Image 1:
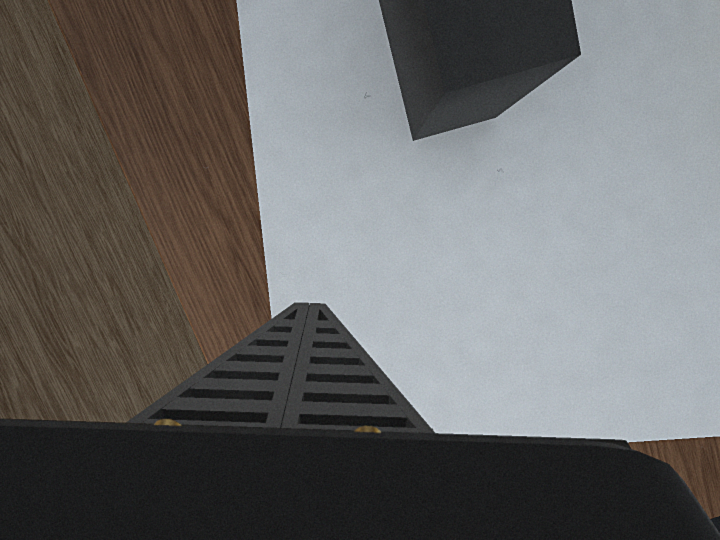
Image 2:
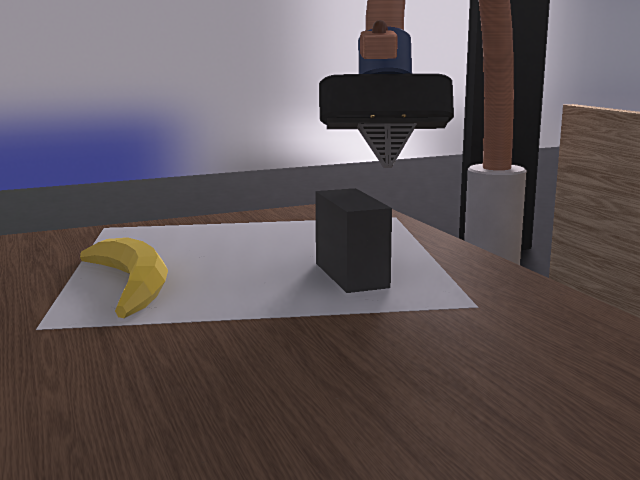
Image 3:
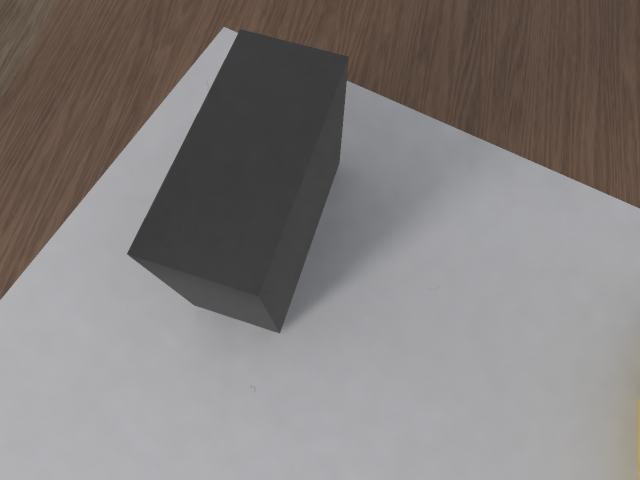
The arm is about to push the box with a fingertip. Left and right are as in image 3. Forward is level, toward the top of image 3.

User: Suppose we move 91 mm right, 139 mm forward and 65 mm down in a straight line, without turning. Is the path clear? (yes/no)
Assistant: no
